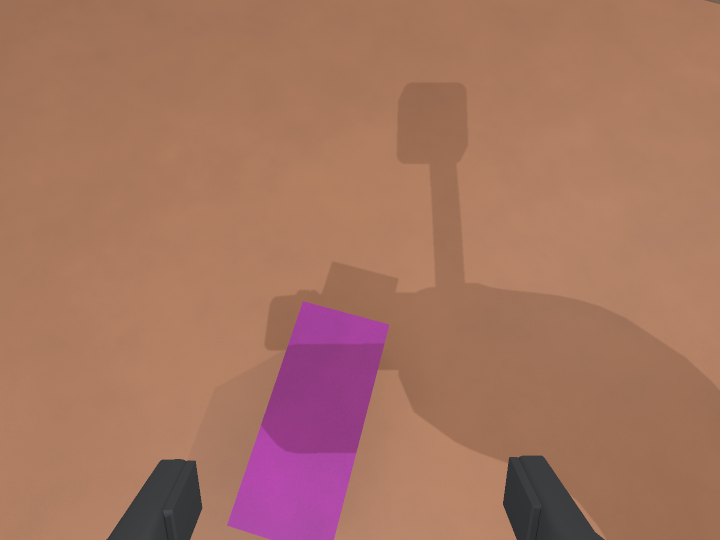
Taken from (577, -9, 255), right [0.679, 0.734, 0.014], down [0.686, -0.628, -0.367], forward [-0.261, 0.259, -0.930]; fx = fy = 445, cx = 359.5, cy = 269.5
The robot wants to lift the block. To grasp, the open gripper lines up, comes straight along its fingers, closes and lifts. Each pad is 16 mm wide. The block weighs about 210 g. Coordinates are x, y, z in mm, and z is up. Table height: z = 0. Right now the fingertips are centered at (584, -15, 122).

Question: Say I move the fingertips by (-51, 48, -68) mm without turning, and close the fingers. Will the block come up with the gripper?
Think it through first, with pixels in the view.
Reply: Open fingertips: (266, 308) and (442, 307)
Their height above the table: 53 mm
Way in: clear.
The fingers overlap it by 19 mm from their tips.
Width at the pads: 43 mm
Once gripped, the pads press on it about 10° from head-on.
Weight: about 210 g
Center of mass: (320, 420)
The pads can hold that.
Answer: Yes.

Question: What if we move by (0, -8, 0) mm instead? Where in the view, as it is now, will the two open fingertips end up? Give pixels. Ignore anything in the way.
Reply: (173, 507) and (485, 503)

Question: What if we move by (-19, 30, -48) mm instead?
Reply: (273, 379) and (480, 377)

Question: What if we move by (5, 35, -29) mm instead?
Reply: (319, 413) and (556, 411)
